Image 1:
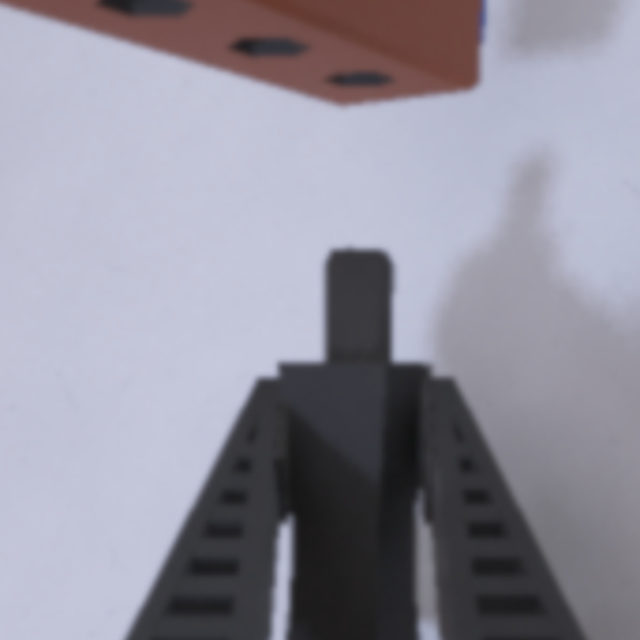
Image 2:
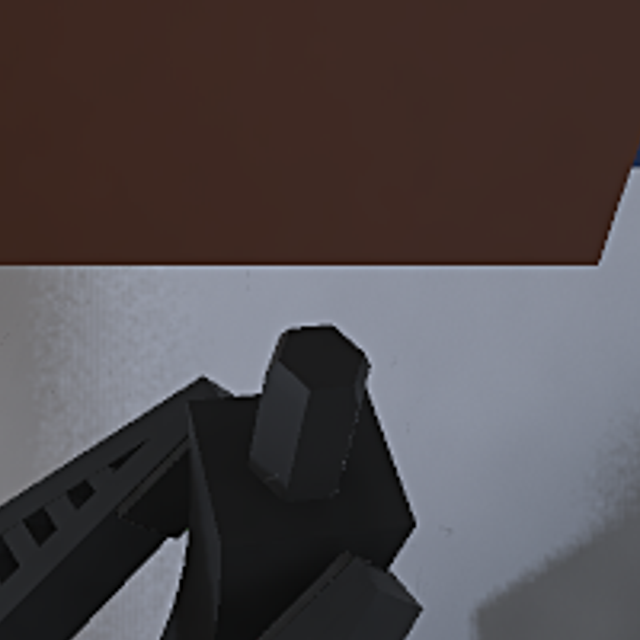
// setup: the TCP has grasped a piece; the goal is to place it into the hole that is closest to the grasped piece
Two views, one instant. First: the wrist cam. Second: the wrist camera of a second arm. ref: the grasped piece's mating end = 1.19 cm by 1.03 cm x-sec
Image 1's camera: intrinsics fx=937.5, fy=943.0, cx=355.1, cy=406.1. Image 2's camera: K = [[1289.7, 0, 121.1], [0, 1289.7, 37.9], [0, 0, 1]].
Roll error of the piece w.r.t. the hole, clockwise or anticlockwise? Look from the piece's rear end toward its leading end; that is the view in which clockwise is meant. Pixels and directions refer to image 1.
clockwise
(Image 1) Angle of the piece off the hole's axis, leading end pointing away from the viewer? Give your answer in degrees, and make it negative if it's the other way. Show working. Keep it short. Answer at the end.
If it were straight, the piece would be seen about 88° from end-on
It's seen about 85° from end-on
Its rear end leans 88 - 85 = 3° toward the viewer, so its leading end points away from the viewer
=> 3
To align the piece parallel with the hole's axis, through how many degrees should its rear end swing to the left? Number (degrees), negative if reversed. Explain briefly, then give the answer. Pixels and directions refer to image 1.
Leading end at (359, 250)
50 mm back along its center line: (355, 546)
If it were straight, that would be at (359, 543)
The difference has a component of 3.9 px to the left
At about 5.8 px/mm, that's 3.9 / 5.8 = 0.7 mm
Its rear end leans asin(0.7 / 50) = 1° that way, so its leading end points to the right
=> -1
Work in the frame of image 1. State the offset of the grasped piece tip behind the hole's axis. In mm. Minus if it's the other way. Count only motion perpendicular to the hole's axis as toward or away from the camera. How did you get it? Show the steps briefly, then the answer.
Image 1: leading end at (359, 250), hole at (359, 79)
Image 2: leading end at (321, 356), hole at (350, 172)
Let g be the gap along the axis, d the offset away from image 1's camera, and s the offset to the right in image 1
s ≈ 0.0 mm
In image 1 it looks 26.8 mm out along the axis: 0.98 g + 0.21 d = 26.8
In image 2 it looks 0.0 mm across the axis (right is positive): 0.7 d + 0.72 s = 0.0
Solving: g = 27.3 mm, d = 0.0 mm
=> 0.0
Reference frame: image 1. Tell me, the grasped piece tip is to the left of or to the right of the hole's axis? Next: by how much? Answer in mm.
0.0 mm
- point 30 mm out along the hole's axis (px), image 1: (359, 266)
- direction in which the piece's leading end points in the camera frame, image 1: [0.01, -1.00, -0.07]
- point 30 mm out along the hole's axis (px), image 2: (319, 371)
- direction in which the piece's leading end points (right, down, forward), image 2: [0.05, -0.79, -0.61]
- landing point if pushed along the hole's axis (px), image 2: (349, 172)
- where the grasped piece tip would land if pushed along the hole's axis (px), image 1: (359, 79)
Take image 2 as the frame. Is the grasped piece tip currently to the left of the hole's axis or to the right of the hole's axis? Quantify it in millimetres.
0.0 mm
